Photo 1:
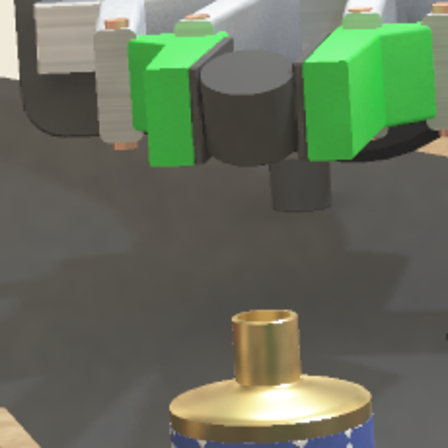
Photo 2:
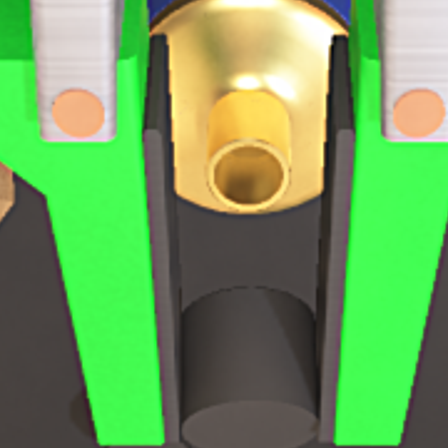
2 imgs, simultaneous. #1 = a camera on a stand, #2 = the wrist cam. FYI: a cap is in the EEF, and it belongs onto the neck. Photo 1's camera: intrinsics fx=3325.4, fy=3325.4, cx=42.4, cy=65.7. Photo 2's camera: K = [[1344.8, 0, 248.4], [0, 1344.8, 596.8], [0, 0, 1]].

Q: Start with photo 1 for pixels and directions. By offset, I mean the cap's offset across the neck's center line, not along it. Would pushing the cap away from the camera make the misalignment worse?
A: Yes
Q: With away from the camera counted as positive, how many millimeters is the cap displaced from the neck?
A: 1 mm
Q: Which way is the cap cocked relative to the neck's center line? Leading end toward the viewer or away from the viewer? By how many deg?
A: Away, 21 deg
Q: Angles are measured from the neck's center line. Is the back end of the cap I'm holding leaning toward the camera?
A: Yes.
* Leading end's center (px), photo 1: (253, 144)
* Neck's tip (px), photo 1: (264, 315)
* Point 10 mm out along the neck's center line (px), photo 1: (260, 258)
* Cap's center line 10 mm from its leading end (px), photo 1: (249, 92)
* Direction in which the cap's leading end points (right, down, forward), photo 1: [0.10, 0.88, 0.47]
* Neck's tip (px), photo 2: (248, 176)
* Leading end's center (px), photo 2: (246, 319)
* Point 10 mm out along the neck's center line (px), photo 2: (248, 224)
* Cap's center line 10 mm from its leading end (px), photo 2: (249, 397)
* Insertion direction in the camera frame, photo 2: [0.00, -0.80, 0.60]
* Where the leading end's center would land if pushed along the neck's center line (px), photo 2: (246, 167)
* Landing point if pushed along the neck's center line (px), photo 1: (264, 314)
